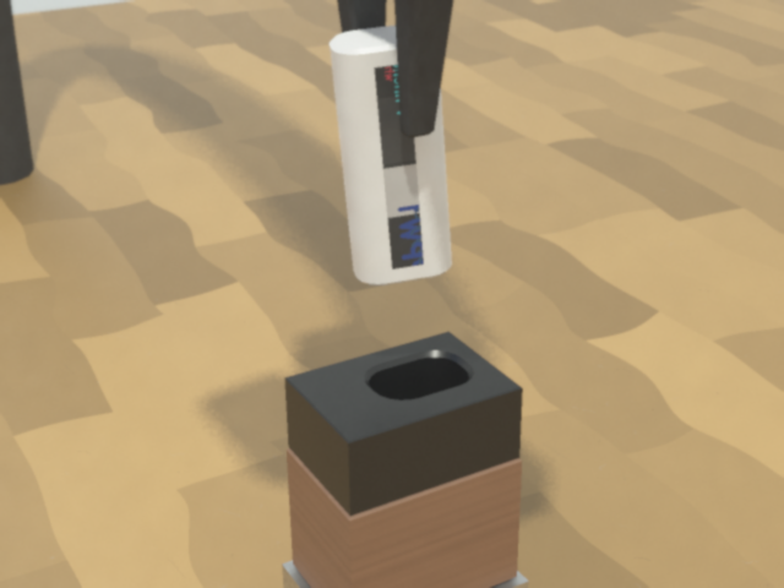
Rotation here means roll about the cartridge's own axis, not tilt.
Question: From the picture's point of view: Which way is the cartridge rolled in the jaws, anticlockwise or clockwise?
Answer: clockwise
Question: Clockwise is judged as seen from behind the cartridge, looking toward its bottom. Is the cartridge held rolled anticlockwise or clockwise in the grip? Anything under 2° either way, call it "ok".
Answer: clockwise
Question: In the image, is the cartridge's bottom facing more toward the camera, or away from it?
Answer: away
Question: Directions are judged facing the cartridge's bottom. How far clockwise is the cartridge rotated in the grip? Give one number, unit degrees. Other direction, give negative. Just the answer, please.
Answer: -18
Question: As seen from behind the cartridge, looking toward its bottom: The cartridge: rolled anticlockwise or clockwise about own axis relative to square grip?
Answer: clockwise
